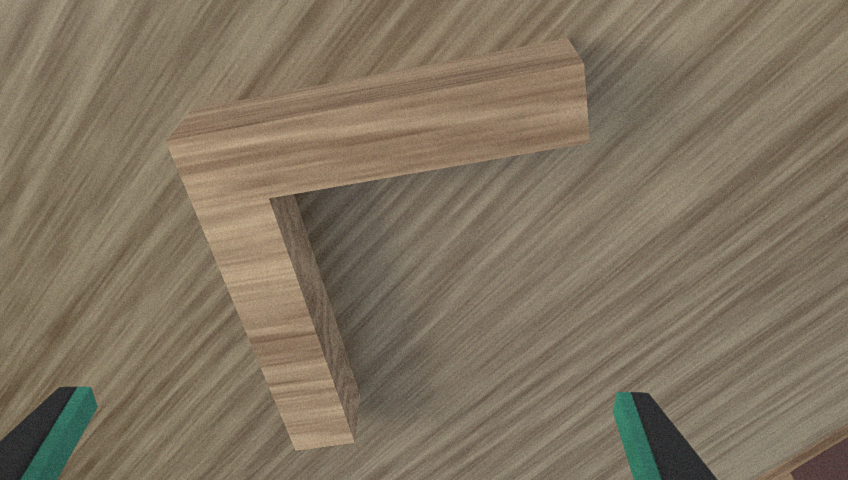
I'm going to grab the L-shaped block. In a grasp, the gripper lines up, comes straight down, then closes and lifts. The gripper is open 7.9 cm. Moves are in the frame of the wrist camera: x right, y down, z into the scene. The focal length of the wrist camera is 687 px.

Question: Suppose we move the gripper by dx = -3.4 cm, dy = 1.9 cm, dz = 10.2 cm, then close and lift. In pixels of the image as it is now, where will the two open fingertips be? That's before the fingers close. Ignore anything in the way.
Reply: [145, 381] and [408, 383]

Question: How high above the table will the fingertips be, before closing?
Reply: 0.9 cm

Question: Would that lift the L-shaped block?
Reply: Yes.
